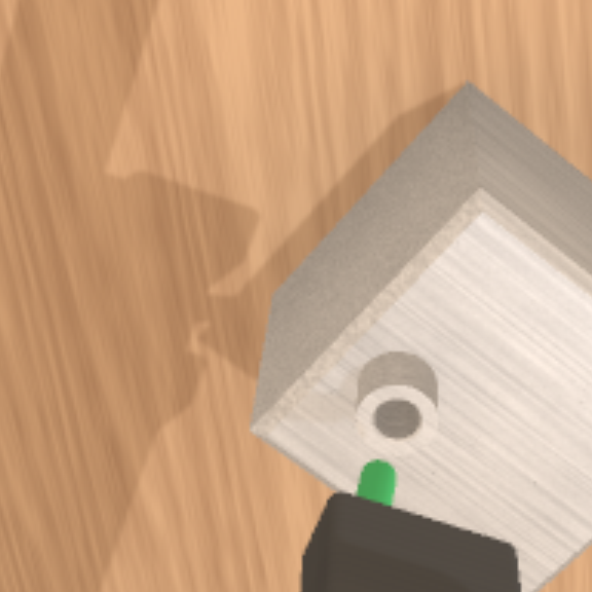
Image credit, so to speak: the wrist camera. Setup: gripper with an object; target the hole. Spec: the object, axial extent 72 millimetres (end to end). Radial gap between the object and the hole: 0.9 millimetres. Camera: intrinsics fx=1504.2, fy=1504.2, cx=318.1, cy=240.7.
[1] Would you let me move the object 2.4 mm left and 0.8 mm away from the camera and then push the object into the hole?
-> Not yet. That move goes the wrong way. Swing the object's tail end 4° right and 13° away from the camera, pivoting on its tip. Shift the object 2.4 mm right and 0.8 mm away from the camera. Then slide it straight in.
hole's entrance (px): (397, 420)
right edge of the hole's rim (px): (420, 421)
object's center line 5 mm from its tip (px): (375, 490)
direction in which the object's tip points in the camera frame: [0.12, -0.22, 0.97]
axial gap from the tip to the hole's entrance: 15.0 mm
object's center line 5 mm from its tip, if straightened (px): (378, 498)
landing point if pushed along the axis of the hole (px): (380, 415)
